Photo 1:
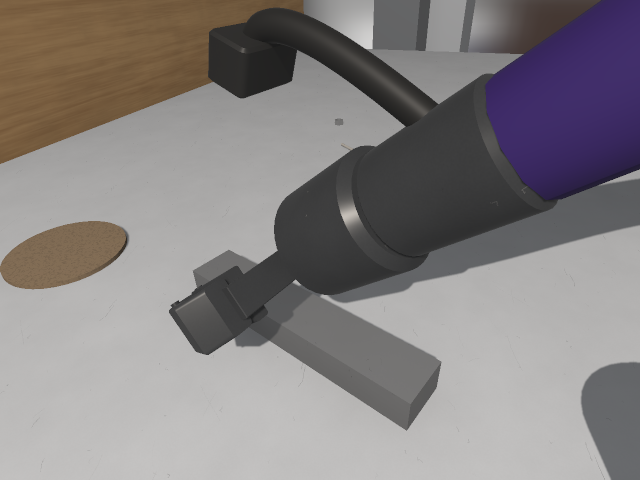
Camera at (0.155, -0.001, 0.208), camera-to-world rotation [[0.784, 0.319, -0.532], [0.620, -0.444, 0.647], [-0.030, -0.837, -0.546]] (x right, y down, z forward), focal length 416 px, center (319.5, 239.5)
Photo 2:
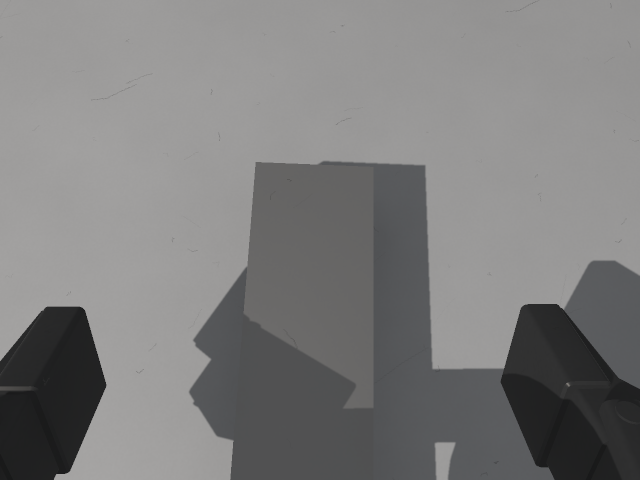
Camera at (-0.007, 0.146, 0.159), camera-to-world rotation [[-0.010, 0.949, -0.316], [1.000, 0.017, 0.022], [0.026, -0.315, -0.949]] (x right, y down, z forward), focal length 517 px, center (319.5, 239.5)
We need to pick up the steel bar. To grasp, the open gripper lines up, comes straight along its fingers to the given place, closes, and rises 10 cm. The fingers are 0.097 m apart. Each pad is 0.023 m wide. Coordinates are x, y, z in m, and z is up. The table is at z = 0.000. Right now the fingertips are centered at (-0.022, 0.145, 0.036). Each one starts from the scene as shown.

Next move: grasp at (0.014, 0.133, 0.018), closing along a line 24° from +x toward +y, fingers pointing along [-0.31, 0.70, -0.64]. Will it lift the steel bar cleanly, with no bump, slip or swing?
No

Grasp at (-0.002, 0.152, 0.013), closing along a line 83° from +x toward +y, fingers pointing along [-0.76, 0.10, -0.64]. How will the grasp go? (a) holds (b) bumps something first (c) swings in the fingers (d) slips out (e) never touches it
a

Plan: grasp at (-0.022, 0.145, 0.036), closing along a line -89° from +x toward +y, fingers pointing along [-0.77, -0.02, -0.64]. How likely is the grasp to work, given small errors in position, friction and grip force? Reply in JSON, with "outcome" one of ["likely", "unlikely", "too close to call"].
{"outcome": "unlikely"}

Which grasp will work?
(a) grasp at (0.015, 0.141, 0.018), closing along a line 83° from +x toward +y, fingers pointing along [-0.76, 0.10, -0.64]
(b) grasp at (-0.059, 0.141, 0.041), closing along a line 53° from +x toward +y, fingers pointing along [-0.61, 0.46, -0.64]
(a)

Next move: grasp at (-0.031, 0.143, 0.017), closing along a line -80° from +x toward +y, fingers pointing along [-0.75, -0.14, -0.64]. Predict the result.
It swings in the fingers, since they grip too far from its center of mass.
